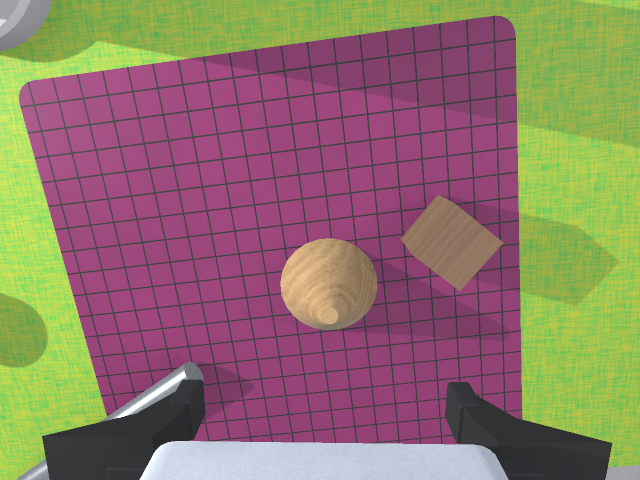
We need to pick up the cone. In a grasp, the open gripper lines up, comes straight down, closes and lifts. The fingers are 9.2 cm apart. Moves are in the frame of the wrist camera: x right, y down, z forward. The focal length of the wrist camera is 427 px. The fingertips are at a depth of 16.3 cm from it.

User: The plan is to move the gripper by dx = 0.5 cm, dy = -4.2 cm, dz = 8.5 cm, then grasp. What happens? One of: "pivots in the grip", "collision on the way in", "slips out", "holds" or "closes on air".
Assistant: closes on air

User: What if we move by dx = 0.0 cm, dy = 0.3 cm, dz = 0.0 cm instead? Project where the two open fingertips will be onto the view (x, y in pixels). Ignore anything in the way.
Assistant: (204, 405) and (445, 408)

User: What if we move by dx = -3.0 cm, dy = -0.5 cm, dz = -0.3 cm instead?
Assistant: (123, 386) and (367, 389)

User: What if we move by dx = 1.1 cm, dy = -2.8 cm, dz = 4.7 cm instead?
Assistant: (253, 306) and (440, 307)

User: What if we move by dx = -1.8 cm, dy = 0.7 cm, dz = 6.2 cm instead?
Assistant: (202, 367) and (376, 368)
